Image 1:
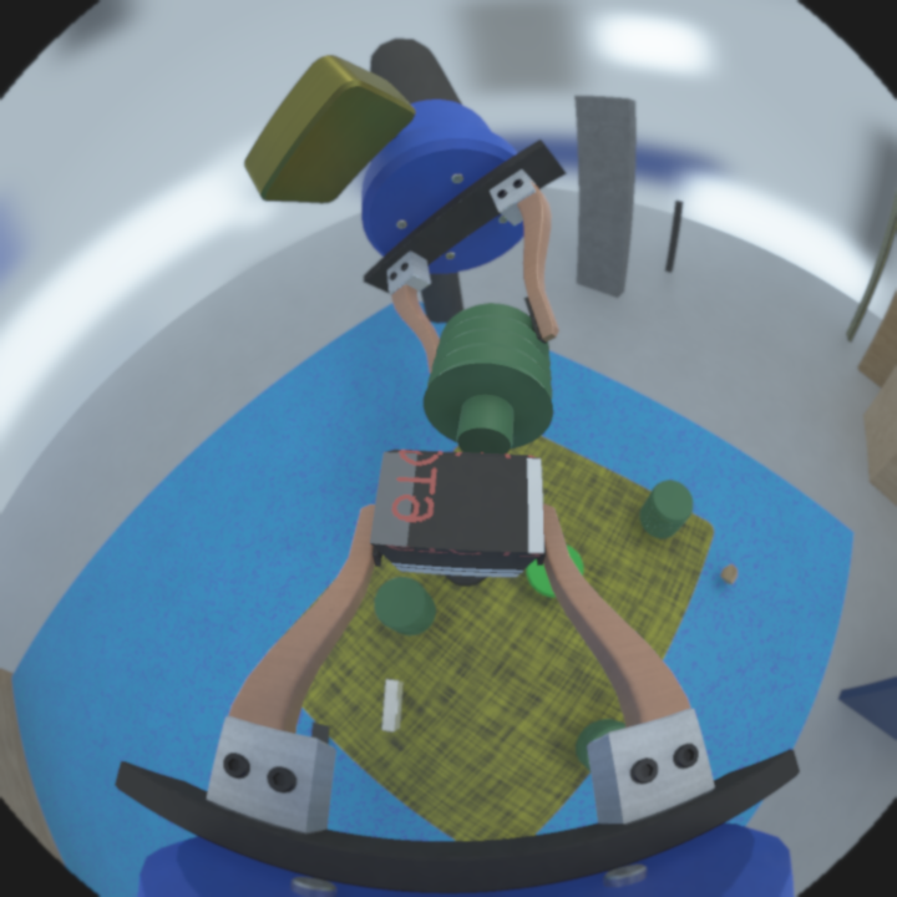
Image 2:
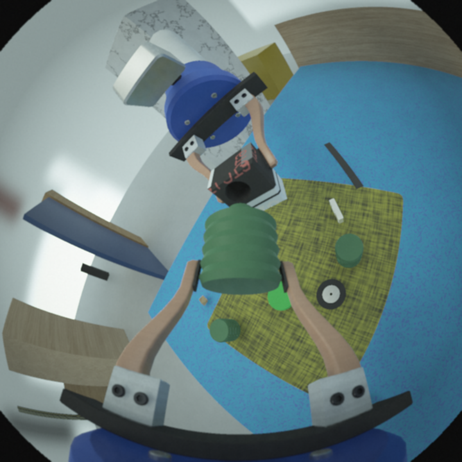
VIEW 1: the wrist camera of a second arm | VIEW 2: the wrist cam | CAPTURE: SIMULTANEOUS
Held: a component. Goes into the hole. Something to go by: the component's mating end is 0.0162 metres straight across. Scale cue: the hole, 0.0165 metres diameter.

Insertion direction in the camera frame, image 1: [-0.07, 0.88, -0.47]
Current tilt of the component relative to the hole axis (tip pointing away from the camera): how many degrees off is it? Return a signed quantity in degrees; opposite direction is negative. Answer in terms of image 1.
-7
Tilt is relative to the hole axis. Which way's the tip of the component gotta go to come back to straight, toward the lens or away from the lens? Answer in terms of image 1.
Away
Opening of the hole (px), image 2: [238, 191]
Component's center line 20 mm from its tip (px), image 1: [489, 394]
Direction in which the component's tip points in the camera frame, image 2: [0.03, -0.86, 0.51]
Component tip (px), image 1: [484, 444]
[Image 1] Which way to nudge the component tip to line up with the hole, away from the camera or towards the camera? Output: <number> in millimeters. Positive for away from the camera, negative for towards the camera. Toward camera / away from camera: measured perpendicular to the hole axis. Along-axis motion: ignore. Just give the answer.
-5.4
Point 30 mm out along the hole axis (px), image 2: [237, 229]
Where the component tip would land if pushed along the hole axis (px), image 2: [240, 198]
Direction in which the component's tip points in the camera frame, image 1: [-0.15, 0.81, -0.56]
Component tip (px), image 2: [240, 211]
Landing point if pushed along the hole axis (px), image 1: [483, 481]
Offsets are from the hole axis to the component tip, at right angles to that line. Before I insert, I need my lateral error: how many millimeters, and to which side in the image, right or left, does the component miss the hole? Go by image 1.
2.1 mm, right
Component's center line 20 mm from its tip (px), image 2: [240, 241]
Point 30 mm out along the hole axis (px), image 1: [478, 381]
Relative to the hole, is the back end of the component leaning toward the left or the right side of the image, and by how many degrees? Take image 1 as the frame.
Toward the right side, 4 degrees
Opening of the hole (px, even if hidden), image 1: [475, 472]
